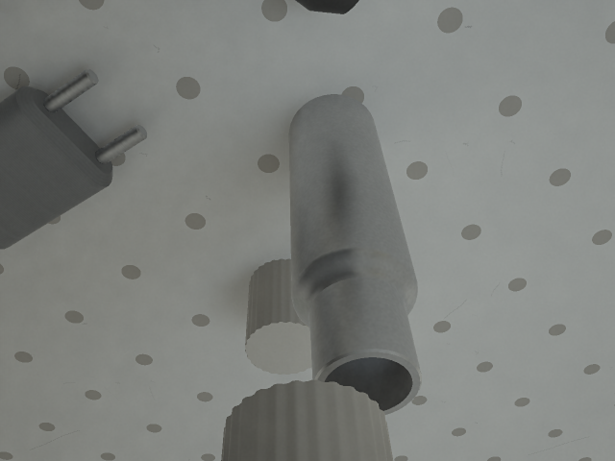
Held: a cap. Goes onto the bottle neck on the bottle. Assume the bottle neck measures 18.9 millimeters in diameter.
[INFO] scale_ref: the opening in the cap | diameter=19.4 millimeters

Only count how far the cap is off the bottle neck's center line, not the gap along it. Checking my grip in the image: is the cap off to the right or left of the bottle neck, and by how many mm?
Left, 10.7 mm

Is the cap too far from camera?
No

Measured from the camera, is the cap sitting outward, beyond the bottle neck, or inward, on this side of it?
Inward
